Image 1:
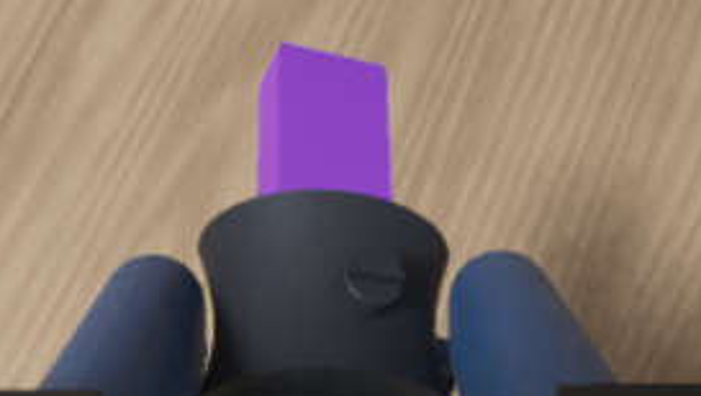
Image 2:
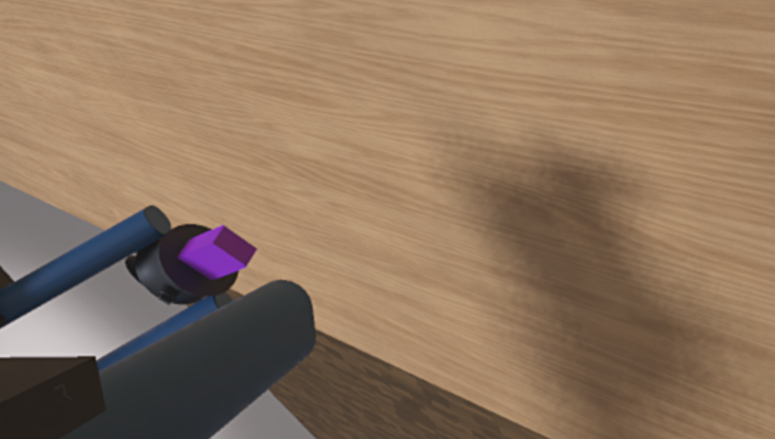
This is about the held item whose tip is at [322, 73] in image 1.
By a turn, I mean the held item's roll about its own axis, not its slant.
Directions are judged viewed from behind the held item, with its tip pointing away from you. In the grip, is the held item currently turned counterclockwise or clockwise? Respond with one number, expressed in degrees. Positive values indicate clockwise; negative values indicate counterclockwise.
+20
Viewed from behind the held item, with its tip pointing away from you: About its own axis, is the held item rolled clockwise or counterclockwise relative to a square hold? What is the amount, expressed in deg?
20° clockwise
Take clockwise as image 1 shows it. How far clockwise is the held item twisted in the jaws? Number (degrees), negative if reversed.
+20
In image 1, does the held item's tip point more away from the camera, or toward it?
away
